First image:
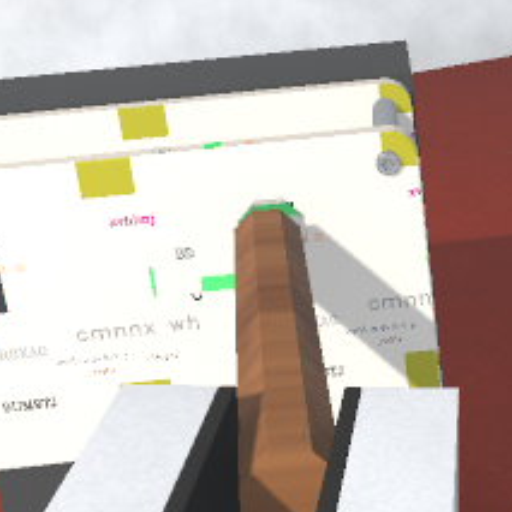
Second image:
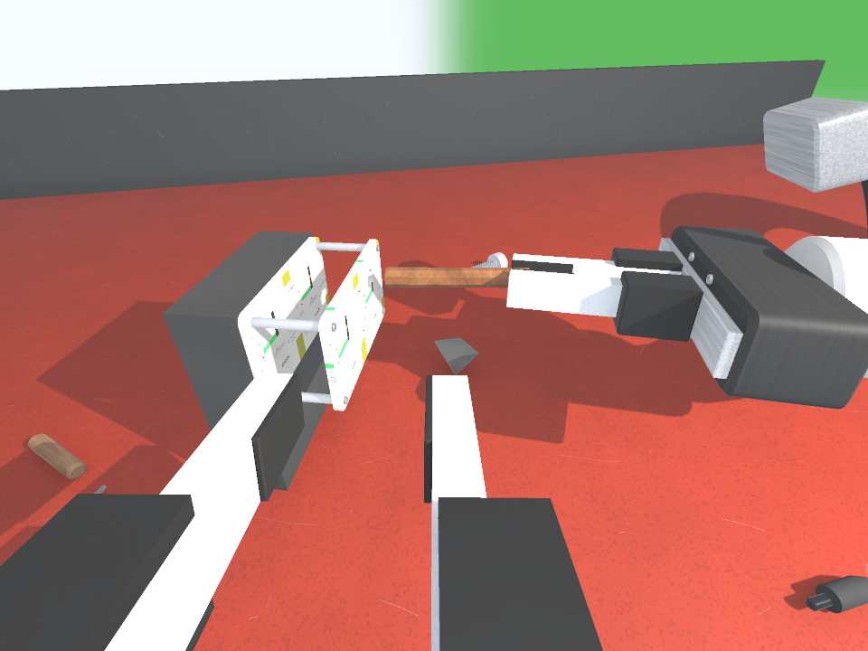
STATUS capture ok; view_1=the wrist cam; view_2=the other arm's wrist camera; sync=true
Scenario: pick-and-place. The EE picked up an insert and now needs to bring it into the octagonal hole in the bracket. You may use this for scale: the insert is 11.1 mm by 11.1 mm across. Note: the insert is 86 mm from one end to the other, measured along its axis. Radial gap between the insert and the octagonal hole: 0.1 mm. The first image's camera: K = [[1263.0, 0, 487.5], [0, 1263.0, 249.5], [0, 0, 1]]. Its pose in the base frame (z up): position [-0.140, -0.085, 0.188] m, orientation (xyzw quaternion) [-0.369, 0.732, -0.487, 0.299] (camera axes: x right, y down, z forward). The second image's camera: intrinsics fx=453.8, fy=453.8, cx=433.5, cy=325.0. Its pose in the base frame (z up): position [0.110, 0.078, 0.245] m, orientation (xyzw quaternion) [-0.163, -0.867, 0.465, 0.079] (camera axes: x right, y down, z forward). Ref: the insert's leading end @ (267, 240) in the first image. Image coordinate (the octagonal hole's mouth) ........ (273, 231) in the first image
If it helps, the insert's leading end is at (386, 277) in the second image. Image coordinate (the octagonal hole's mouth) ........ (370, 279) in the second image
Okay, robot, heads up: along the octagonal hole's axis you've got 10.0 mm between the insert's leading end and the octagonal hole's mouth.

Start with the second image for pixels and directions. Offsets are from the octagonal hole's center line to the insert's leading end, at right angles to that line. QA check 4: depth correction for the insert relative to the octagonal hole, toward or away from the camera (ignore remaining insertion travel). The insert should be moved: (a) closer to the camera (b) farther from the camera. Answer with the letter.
b
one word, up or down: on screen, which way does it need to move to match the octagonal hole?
down
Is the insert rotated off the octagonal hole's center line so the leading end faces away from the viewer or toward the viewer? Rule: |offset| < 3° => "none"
toward
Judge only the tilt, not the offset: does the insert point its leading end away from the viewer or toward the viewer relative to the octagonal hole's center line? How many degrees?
toward, 5°
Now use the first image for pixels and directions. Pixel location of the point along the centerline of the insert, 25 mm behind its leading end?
(272, 294)
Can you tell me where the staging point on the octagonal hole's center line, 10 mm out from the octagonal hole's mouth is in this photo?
(269, 250)
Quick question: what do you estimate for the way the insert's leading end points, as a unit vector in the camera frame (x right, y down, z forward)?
[-0.19, -0.33, 0.92]
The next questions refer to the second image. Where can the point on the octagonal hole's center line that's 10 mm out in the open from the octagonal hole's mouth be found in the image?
(386, 279)
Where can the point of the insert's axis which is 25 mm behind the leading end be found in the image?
(427, 277)
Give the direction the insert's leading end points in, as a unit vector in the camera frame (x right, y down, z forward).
[-1.00, -0.01, 0.03]
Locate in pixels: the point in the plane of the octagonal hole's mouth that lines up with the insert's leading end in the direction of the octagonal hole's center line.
(369, 276)
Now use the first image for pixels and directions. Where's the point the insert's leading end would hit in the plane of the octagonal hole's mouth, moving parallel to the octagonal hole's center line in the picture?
(271, 222)
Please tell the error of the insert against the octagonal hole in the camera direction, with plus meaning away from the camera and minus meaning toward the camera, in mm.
-2 mm
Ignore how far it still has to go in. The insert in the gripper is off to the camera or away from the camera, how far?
To the camera, 2 mm.
